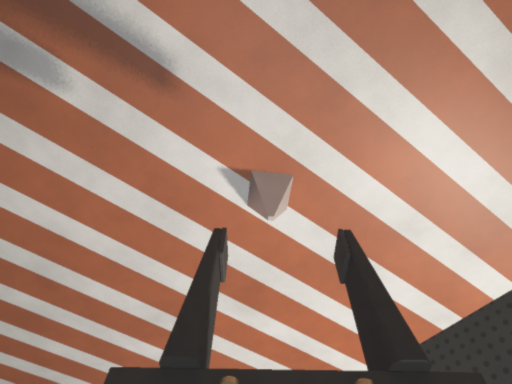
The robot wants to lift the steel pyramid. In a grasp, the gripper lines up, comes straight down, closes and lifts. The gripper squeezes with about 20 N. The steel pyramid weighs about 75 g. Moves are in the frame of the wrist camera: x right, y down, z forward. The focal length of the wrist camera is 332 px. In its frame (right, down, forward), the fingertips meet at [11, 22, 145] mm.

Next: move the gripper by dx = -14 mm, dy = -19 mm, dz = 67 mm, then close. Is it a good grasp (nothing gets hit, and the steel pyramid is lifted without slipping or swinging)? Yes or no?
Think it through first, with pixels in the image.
Open fingertips: [214, 196] and [288, 197]
Their height above the table: 15 mm
Way in: clear.
The fingers overlap it by 16 mm from their tips.
Width at the pads: 15 mm
Once gripped, the pads press on it about 20° from head-on.
Weight: about 75 g
Center of mass: [269, 197], 2 mm horizontally from the middle of where it's gripped
The pads can hold that.
Answer: Yes

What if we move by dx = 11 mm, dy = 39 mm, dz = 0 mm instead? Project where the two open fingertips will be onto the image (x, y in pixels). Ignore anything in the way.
[252, 330] and [360, 332]

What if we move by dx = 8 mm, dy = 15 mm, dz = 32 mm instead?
[248, 260] and [337, 261]

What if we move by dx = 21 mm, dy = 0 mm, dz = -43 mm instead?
[284, 262] and [437, 264]

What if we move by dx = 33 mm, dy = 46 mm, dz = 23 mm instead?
[297, 324] and [390, 326]
